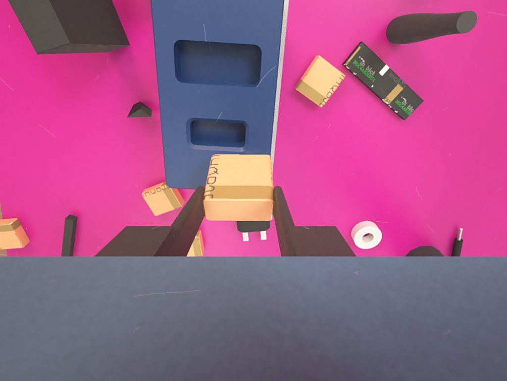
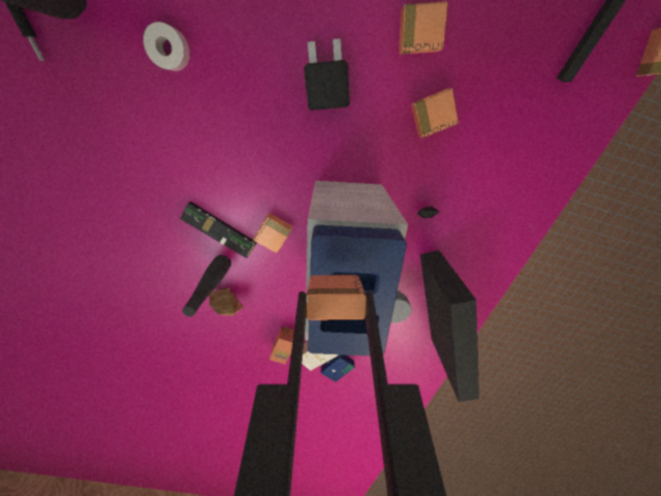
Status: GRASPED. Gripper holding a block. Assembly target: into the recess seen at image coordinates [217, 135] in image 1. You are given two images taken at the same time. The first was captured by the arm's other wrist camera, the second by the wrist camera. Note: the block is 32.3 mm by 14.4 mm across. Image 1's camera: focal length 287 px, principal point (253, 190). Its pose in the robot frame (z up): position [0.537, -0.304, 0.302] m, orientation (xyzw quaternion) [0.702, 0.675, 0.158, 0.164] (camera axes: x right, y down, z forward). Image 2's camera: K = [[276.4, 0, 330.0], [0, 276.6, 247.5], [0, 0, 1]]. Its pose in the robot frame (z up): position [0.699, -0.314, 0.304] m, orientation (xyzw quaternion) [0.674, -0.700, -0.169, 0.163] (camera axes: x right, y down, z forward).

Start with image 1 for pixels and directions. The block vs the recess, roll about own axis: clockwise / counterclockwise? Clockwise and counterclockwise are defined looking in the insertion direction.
Counterclockwise

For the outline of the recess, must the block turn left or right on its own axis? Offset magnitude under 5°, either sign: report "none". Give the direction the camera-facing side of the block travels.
none

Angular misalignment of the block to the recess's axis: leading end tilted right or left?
Left

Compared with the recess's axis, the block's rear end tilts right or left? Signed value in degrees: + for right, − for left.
4

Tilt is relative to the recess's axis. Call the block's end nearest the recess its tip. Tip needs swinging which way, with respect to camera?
Away from the camera.

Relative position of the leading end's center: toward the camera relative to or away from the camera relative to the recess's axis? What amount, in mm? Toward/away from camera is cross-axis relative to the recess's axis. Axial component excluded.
7 mm away
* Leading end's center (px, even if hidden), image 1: (241, 164)
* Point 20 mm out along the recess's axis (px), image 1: (213, 145)
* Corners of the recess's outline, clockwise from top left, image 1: (189, 120), (245, 124), (244, 148), (190, 145)
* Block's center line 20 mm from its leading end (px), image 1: (240, 189)
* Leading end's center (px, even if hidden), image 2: (334, 285)
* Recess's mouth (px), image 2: (354, 283)
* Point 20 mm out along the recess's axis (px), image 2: (356, 300)
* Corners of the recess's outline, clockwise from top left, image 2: (332, 273), (377, 275), (375, 292), (331, 290)
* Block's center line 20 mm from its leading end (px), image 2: (335, 297)
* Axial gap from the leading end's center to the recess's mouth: 19 mm
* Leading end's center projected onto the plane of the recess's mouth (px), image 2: (334, 270)
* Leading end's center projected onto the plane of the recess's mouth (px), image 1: (242, 153)
